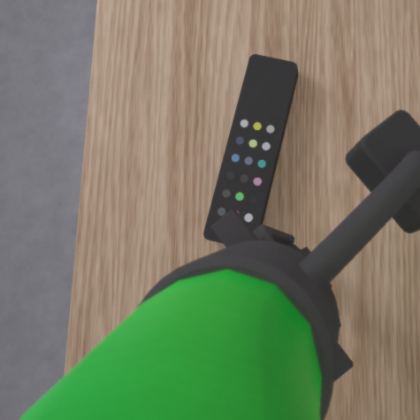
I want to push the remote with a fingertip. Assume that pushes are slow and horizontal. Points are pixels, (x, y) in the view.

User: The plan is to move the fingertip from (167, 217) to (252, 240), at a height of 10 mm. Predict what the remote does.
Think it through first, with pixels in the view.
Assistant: In the view, it goes mostly right.
The center of mass is at (253, 149).
The push's line passes below the center of mass.
Pushing right, below the center of mass, turns it counterclockwise.
Answer: It slides, and turns counterclockwise by about 25° (seen from above).
